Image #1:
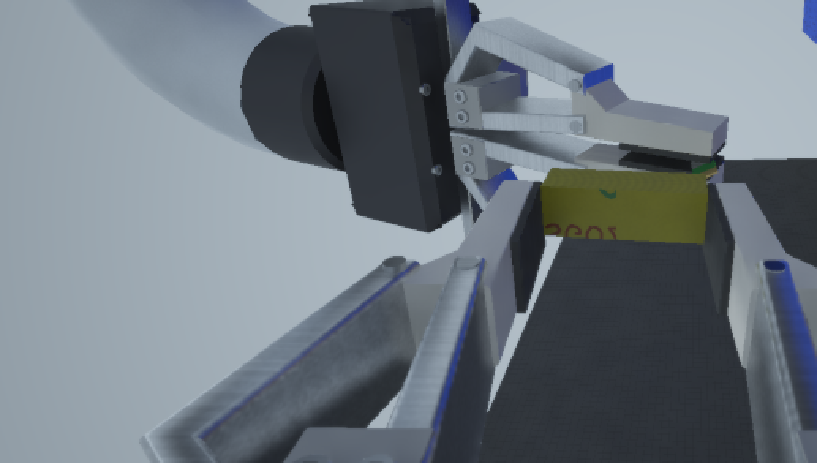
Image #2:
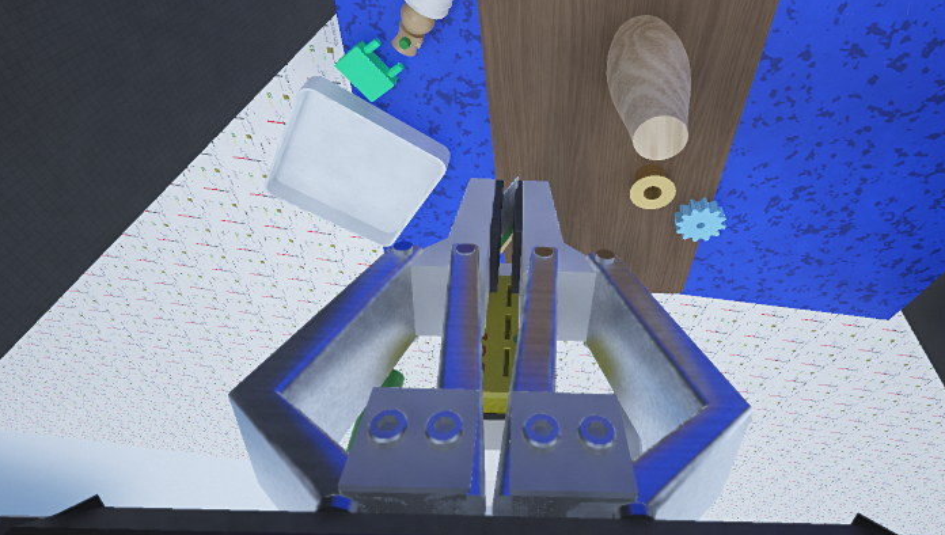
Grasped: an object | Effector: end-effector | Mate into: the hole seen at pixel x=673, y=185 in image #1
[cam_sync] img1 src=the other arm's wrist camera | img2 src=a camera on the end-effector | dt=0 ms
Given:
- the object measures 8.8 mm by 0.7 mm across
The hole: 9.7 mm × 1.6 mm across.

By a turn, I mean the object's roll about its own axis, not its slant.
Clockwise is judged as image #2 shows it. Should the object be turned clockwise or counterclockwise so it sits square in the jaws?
counterclockwise
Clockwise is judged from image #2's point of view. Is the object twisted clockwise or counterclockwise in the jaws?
clockwise
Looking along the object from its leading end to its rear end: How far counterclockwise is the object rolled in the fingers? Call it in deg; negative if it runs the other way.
+28
